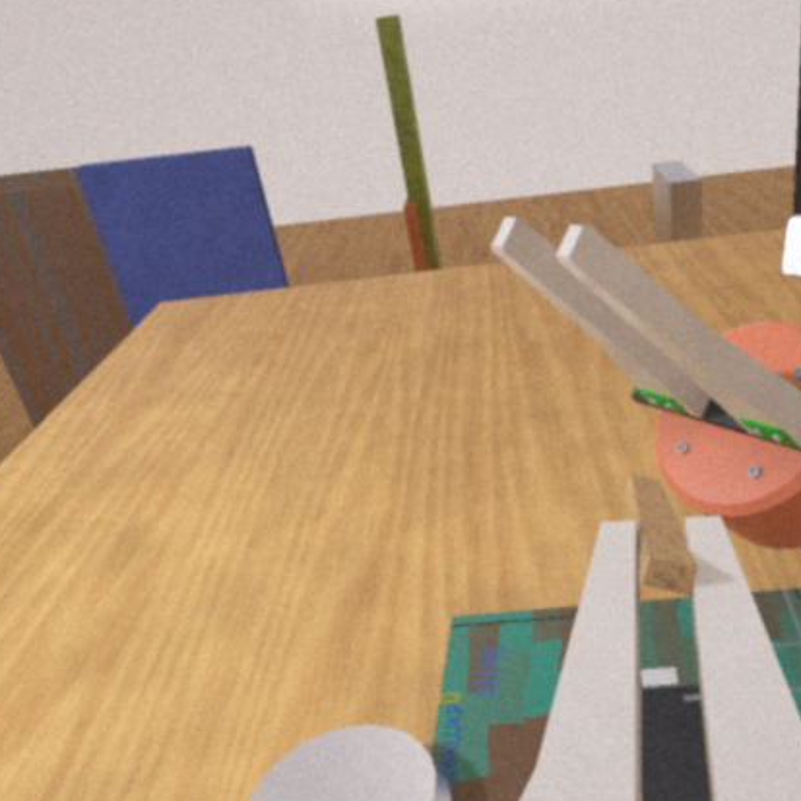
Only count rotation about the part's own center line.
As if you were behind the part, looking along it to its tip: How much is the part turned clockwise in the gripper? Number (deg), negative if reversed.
18
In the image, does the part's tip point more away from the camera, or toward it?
Away
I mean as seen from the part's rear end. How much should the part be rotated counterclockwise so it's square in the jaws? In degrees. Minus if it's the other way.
18
